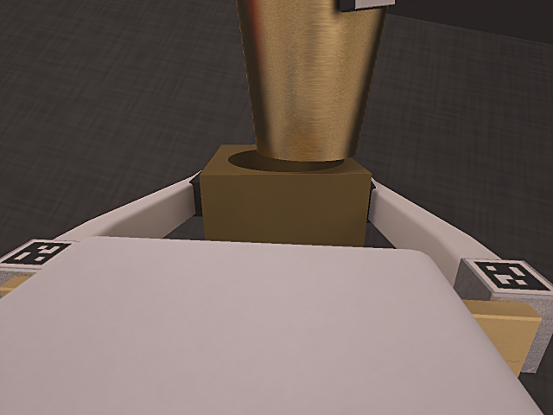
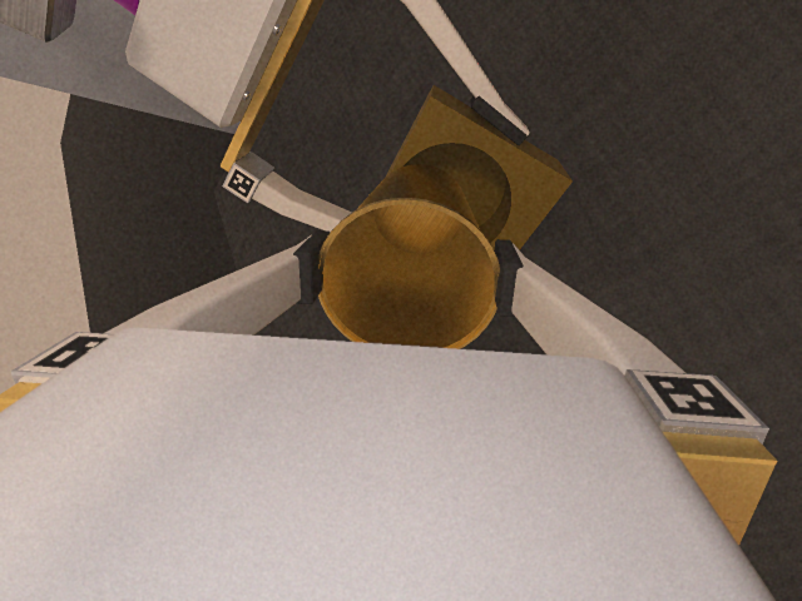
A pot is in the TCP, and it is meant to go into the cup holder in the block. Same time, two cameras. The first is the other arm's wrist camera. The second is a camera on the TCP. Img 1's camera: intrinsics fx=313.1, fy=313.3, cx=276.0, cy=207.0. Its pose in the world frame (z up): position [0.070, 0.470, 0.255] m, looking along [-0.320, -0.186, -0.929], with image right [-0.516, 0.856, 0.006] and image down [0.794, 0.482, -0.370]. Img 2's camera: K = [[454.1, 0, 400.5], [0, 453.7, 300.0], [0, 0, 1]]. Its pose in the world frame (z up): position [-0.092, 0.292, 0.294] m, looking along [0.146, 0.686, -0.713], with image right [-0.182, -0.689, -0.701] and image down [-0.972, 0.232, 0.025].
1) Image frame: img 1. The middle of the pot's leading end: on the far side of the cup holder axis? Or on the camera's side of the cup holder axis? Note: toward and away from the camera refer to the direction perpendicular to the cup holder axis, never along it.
Camera's side

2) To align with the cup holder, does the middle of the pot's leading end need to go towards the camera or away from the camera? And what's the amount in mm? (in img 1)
Away, 12.3 mm

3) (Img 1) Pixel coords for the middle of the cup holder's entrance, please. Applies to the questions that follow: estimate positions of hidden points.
[285, 158]

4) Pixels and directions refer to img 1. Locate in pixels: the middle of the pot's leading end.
[306, 151]

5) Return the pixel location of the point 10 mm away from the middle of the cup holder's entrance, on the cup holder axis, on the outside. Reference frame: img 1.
[285, 140]

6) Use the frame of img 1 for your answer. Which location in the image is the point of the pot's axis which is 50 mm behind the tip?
[309, 41]

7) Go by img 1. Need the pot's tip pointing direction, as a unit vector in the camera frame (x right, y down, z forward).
[0.00, 0.94, 0.35]

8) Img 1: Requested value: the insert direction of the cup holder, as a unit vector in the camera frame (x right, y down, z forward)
[0.00, 0.94, 0.35]

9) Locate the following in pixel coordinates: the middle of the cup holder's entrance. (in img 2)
[450, 204]

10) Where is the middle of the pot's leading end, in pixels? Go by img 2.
[418, 211]

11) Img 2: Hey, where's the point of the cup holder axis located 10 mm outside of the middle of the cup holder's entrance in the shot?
[450, 211]

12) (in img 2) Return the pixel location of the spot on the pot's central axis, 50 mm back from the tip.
[412, 255]

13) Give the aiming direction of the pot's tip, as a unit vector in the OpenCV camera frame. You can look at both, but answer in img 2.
[0.09, -0.54, 0.83]

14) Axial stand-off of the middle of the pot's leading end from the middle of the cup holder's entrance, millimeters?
6.4 mm

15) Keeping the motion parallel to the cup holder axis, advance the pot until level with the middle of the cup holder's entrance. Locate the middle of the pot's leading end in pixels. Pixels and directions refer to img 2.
[419, 207]

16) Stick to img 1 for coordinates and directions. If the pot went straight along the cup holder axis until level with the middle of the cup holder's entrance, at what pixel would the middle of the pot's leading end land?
[305, 163]

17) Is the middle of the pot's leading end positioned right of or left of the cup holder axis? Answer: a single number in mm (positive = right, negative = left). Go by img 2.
-16.2

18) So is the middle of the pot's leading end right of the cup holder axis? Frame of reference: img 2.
No
